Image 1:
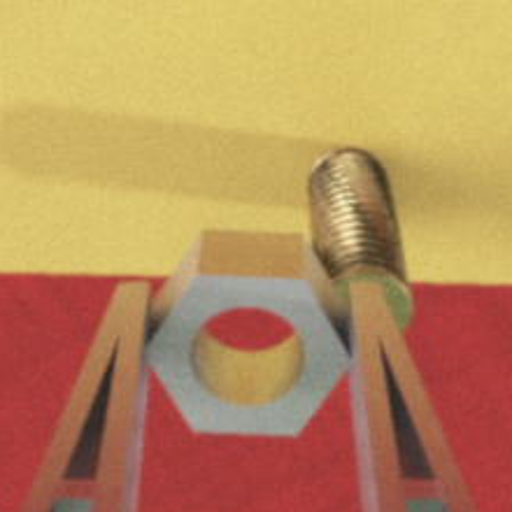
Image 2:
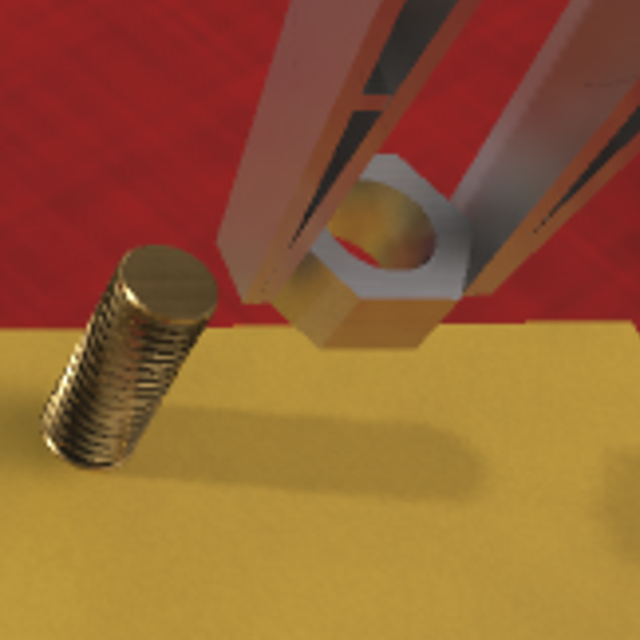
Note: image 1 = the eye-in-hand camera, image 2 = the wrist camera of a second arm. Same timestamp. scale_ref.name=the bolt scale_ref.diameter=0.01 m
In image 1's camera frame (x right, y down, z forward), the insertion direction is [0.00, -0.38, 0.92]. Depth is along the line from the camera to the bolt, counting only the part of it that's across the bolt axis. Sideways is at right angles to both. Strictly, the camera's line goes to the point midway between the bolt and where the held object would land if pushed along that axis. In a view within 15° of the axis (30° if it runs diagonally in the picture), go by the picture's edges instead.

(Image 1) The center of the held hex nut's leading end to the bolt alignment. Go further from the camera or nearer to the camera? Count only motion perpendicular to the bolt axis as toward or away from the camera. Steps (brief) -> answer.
Image 1: leading end at [250, 305], bolt at [365, 312]
Image 2: leading end at [336, 278], bolt at [169, 281]
Let g be the gap along the axis, d the offset away from image 1's camera, and s the offset to the right in image 1
s ≈ -11.1 mm
In image 1 it looks -1.9 mm out along the axis: 0.58 g + 0.81 d + 0.06 s = -1.9
In image 2 it looks 12.7 mm across the axis (right is positive): -0.69 d - 0.73 s = 12.7
Solving: g = 7.2 mm, d = -6.7 mm
Final answer: further
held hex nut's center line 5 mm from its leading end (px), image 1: [248, 335]
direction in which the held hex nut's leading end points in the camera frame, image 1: [0.03, -0.32, 0.95]
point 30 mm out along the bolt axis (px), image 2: [288, 63]
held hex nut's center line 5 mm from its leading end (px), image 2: [361, 247]
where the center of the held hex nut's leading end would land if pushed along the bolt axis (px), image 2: [306, 325]
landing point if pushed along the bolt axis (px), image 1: [250, 262]
